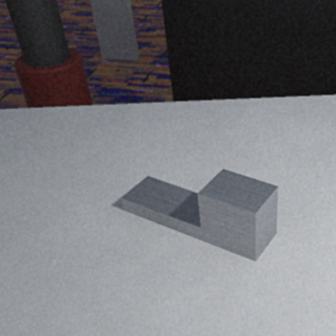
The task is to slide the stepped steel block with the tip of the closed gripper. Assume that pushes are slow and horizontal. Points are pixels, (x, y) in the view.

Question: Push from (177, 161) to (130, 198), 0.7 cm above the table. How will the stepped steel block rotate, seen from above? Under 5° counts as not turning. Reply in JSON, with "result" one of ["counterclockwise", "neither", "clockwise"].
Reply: {"result": "counterclockwise"}
